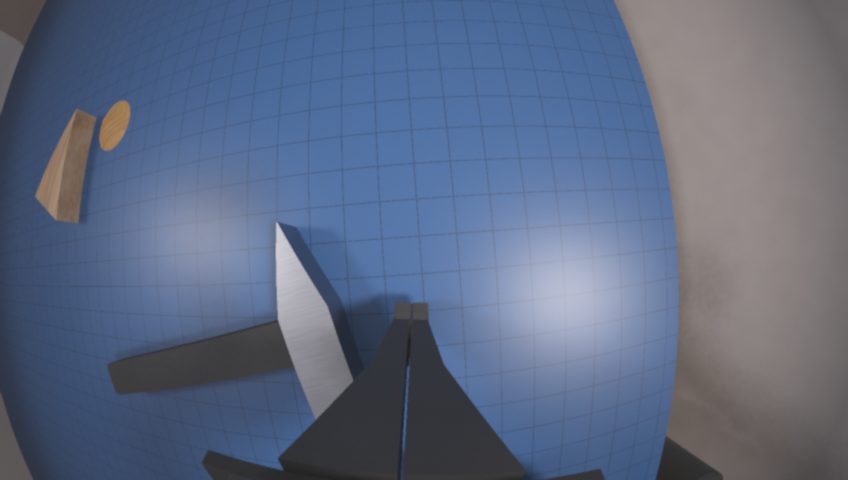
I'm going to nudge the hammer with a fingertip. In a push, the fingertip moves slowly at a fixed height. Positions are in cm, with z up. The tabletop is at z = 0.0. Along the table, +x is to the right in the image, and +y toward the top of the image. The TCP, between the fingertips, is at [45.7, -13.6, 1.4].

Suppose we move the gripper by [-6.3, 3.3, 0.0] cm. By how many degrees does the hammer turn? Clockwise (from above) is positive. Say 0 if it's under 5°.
-19
